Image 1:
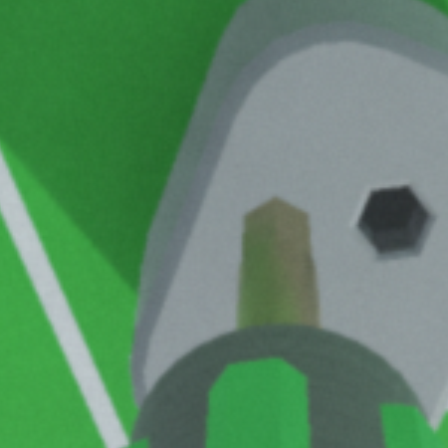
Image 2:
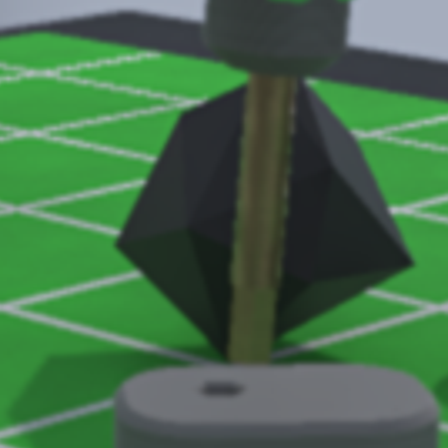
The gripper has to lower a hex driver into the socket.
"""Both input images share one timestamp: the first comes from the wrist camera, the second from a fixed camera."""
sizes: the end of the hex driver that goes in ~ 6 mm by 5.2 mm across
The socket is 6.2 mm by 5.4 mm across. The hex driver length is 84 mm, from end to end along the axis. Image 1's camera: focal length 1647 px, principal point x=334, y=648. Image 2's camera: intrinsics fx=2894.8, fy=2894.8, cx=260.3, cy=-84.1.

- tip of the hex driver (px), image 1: x=276, y=231
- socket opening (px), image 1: x=393, y=221
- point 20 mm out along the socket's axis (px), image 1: x=418, y=297
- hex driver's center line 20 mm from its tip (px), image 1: x=278, y=331
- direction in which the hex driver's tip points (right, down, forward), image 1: [-0.04, -0.55, 0.83]
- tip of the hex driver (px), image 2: x=249, y=361
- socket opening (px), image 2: x=219, y=388
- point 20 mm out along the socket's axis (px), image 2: x=221, y=236
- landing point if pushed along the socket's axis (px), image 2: x=248, y=409
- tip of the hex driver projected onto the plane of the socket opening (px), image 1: x=274, y=210
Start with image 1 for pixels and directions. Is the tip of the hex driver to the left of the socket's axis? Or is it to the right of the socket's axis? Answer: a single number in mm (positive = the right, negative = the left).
-9
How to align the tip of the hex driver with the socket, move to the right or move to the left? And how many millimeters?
9 mm right
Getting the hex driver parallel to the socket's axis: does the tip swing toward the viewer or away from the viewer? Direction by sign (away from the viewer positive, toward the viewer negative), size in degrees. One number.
3
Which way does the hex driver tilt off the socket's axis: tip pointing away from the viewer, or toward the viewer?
toward
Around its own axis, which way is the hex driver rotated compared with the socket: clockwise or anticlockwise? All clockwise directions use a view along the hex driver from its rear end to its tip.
anticlockwise
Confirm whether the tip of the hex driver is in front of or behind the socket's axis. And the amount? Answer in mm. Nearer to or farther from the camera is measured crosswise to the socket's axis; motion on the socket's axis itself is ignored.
3 mm in front
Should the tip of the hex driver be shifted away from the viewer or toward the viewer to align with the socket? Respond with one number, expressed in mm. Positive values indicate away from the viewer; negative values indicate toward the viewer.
3
